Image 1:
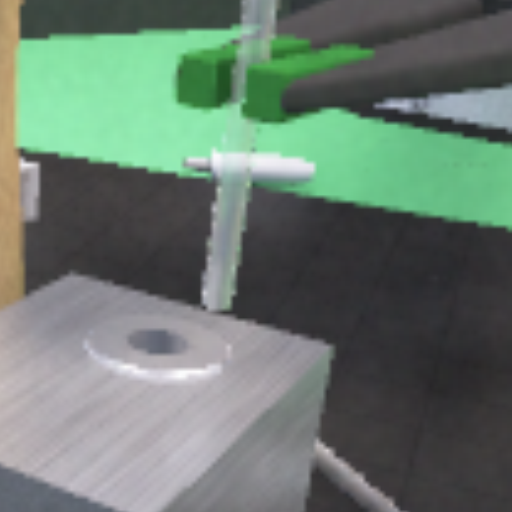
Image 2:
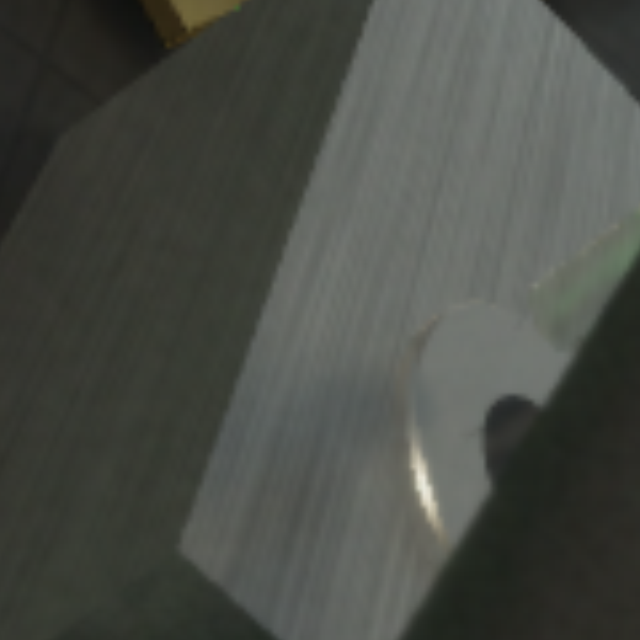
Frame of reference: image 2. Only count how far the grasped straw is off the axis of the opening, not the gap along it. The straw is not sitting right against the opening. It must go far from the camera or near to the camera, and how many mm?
Far from the camera, by 5.6 mm.
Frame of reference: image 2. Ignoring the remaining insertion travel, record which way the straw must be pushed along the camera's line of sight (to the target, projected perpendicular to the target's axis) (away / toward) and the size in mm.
Away, 5.6 mm
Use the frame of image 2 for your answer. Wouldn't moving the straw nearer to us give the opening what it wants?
No
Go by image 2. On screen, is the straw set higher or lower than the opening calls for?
higher
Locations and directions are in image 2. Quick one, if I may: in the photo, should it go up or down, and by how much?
Down, 7.6 mm
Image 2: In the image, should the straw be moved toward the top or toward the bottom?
Bottom
